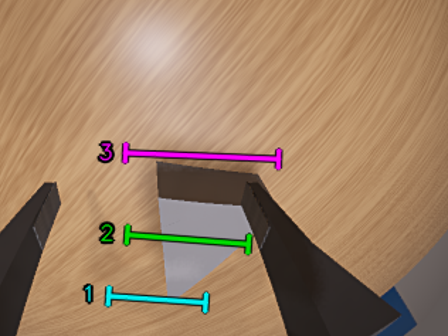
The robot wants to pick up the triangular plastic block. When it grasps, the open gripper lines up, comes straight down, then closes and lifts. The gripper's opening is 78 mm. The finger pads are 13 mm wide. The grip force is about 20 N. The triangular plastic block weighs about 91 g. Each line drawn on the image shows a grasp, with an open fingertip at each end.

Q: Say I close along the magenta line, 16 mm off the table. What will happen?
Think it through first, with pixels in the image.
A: Open fingertips: (125, 152) and (278, 159)
Way in: clear.
Between the pads: nothing. They close 7 mm to the side of it.
Answer: The fingers miss it, and close on air.
